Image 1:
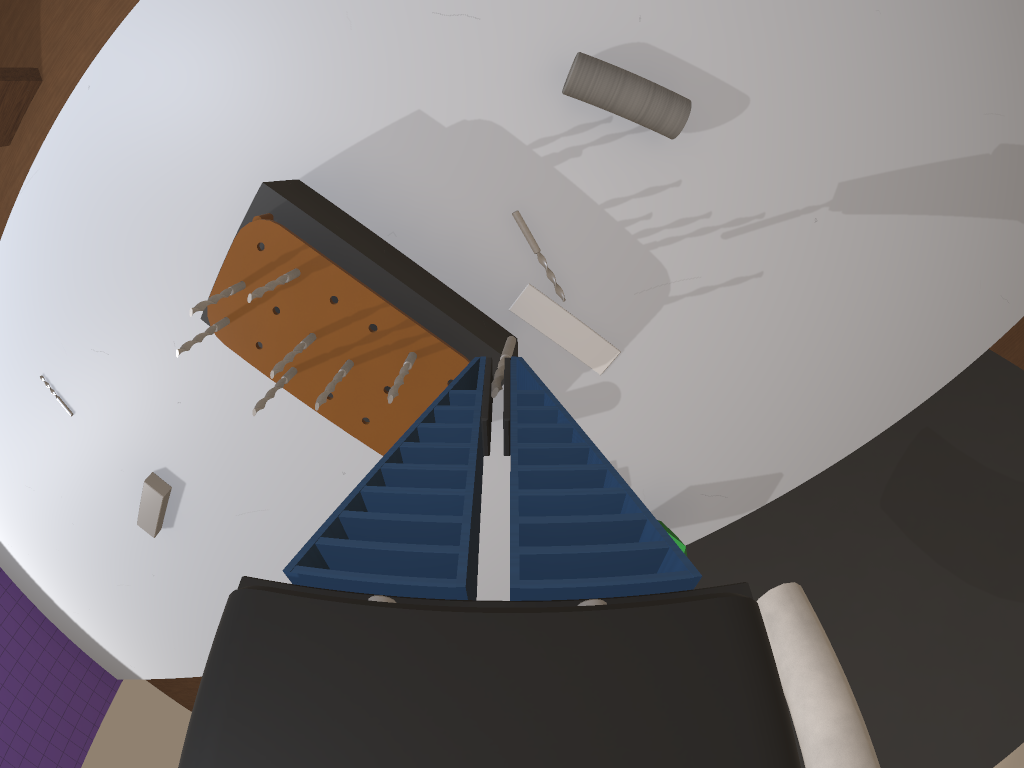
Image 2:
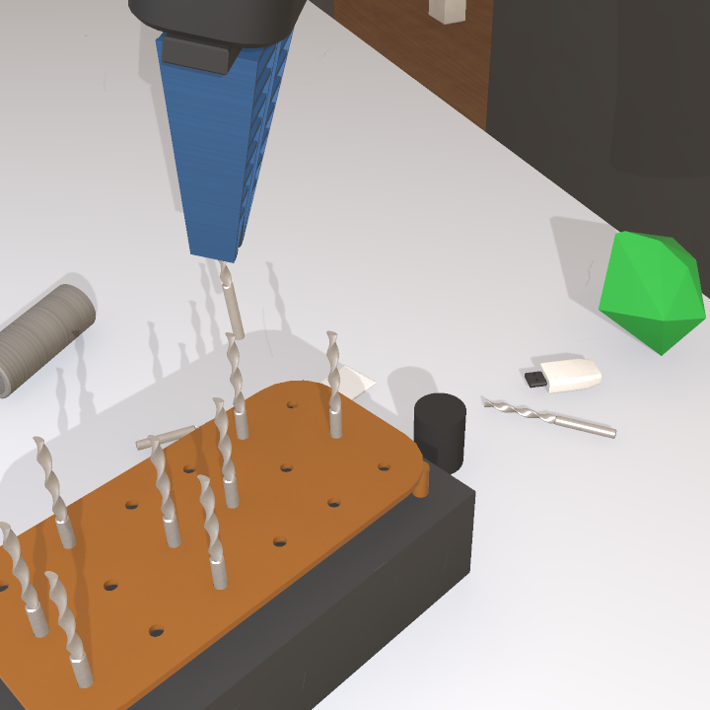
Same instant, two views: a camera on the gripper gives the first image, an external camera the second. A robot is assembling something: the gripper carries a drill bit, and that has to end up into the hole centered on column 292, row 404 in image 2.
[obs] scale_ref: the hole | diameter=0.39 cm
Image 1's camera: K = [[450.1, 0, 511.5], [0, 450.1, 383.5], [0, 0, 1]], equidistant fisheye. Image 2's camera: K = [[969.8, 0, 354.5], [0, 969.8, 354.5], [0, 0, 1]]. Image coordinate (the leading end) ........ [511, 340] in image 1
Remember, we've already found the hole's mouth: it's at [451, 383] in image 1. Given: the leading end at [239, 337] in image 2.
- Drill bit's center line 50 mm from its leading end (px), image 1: [495, 390]
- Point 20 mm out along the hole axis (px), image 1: [445, 406]
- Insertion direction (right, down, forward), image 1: [0.00, -0.44, 0.90]
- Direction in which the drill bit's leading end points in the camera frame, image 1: [0.09, -0.38, 0.92]
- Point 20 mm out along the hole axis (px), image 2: [288, 354]
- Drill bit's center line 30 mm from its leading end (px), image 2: [223, 266]
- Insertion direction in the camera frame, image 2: [0.02, 0.80, 0.61]
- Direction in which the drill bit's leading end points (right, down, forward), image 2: [0.09, 0.74, 0.67]
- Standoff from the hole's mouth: 7 mm
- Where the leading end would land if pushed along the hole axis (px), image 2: [241, 352]
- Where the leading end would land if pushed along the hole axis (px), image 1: [511, 334]

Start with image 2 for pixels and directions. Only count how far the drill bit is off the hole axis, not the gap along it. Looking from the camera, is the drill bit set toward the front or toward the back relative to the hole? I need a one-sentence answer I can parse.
It is set toward the back.

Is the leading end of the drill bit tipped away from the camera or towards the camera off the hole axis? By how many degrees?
Away, 4 degrees

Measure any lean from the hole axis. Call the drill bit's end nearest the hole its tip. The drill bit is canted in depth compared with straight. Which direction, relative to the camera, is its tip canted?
Away from the camera

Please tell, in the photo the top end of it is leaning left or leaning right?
left

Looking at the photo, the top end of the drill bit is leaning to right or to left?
left

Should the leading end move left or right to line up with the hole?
Right

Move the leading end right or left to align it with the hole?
Right
